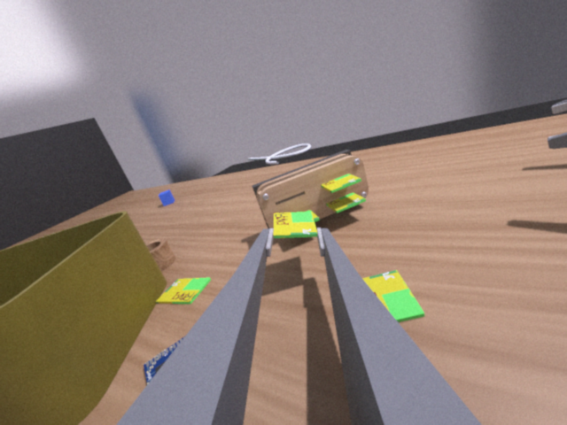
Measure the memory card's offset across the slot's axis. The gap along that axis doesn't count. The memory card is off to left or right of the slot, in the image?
Left
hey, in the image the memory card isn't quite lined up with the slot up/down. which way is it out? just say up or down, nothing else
down
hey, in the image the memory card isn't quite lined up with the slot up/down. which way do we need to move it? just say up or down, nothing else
up
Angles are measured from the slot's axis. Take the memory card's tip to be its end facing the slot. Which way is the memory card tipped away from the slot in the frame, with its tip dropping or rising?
rising
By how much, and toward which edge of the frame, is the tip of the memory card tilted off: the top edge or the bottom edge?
4° toward the top edge
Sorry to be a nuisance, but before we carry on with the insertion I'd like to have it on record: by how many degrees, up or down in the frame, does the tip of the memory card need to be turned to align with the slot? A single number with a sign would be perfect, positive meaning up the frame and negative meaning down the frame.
-4°
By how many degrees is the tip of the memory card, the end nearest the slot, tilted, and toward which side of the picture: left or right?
12° to the right
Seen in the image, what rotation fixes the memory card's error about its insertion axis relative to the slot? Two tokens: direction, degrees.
anticlockwise 16
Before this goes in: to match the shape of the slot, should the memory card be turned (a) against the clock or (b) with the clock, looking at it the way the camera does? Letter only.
a
